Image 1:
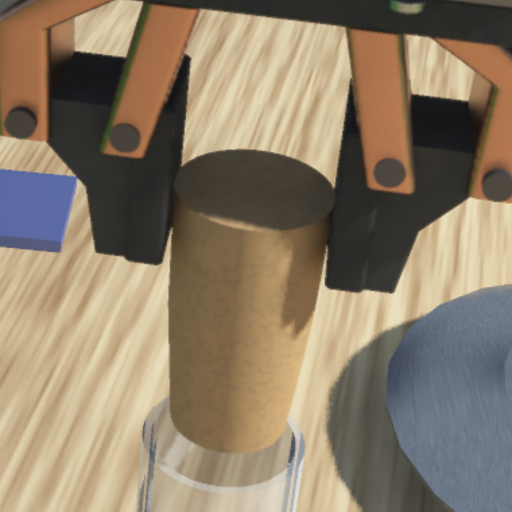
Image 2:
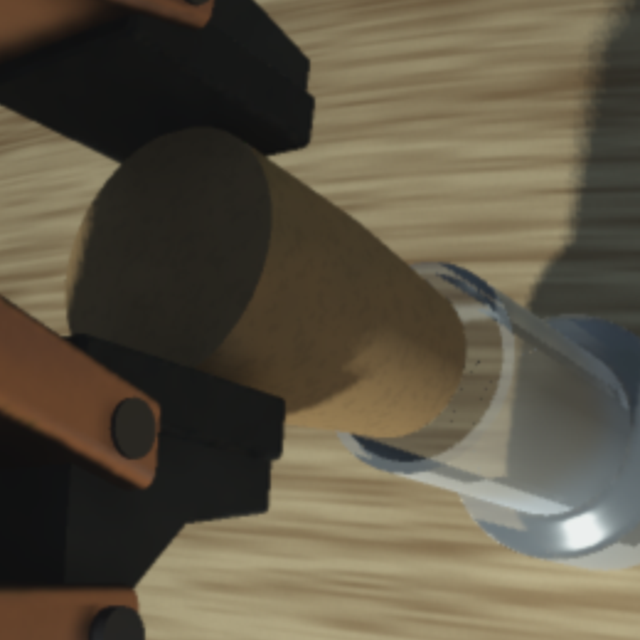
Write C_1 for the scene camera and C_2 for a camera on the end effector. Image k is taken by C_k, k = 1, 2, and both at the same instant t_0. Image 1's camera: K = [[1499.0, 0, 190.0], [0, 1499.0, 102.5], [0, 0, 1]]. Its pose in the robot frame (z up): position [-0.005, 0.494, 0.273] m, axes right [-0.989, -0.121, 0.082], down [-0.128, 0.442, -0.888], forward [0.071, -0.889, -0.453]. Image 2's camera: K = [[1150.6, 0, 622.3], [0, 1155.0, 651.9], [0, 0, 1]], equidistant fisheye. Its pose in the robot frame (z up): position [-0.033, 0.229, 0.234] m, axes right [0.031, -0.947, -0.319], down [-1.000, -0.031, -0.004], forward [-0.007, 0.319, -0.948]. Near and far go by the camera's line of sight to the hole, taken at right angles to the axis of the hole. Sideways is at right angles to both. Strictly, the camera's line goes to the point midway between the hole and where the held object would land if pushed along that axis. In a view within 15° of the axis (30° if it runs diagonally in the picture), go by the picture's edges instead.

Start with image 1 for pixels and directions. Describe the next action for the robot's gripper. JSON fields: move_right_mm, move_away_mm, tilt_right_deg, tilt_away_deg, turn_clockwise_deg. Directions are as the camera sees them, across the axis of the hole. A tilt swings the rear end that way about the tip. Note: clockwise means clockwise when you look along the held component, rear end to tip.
{"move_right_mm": -0.3, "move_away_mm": 0.1, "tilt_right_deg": 0, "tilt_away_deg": 0, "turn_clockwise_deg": 0}
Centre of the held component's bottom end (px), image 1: [228, 414]
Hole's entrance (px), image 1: [223, 437]
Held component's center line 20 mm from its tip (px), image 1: [240, 313]
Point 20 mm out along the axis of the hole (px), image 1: [235, 338]
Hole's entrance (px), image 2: [414, 365]
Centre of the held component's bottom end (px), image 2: [394, 359]
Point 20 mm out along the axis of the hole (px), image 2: [326, 325]
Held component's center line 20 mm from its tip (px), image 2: [302, 316]
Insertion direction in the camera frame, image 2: [0.32, 0.00, 0.95]
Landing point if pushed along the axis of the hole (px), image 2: [414, 368]
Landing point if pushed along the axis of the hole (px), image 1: [225, 438]
